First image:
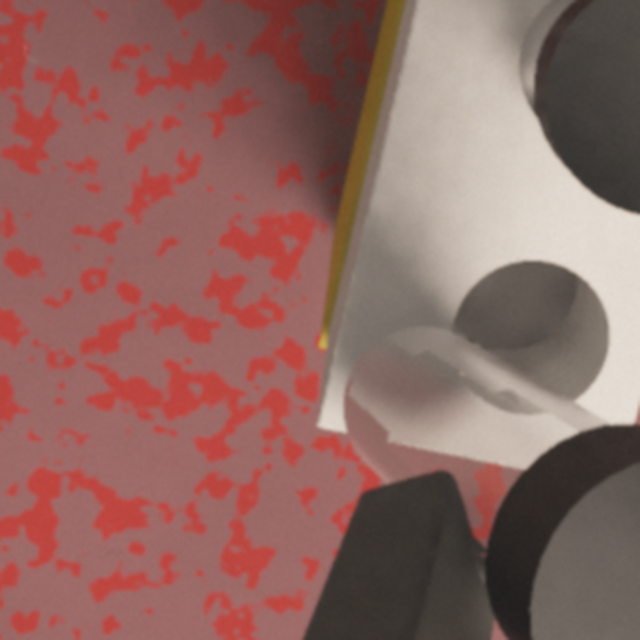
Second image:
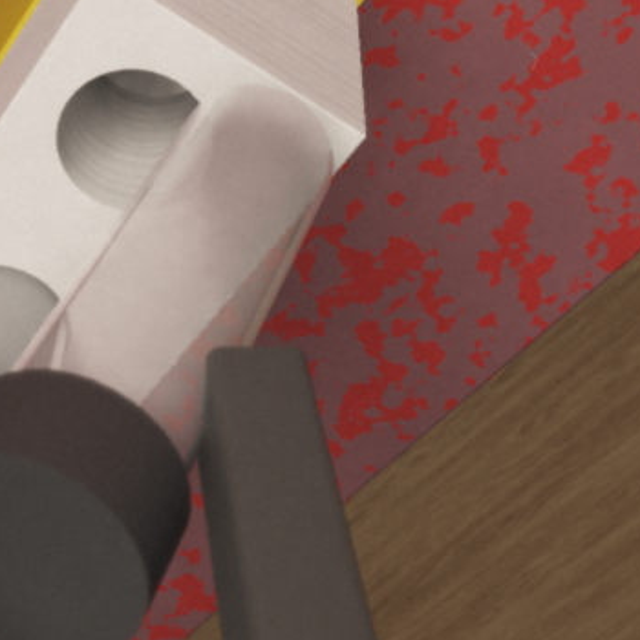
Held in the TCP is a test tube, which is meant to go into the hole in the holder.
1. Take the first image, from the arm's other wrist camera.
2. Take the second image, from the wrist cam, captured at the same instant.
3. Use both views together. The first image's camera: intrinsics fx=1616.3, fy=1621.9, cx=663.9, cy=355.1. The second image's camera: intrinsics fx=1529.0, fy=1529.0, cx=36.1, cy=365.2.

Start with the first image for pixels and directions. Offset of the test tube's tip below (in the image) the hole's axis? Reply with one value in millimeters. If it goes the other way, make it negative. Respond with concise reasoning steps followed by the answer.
Tip at (419, 402), hole at (531, 338)
Gap along the axis ≈ 6.3 mm
Pushed straight in, it lands at (417, 391)
Its miss has a component of 47.9 px down in the image
Scale that way ≈ 6.66 px/mm
Offset = 47.9 / 6.66 = 7.2 mm
Answer: 7.2
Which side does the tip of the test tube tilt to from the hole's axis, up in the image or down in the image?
down
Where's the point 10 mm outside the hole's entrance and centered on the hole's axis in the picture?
(538, 354)
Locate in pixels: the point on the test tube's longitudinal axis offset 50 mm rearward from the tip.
(528, 487)
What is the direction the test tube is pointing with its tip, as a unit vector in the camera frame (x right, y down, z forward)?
[-0.39, -0.17, 0.91]
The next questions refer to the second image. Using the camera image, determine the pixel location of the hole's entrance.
(133, 142)
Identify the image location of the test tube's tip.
(257, 154)
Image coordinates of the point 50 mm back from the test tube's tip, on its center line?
(149, 338)
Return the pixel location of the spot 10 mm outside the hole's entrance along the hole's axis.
(127, 173)
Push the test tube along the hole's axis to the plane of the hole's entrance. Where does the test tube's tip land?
(258, 134)
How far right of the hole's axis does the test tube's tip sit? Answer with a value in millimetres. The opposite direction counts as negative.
17.9
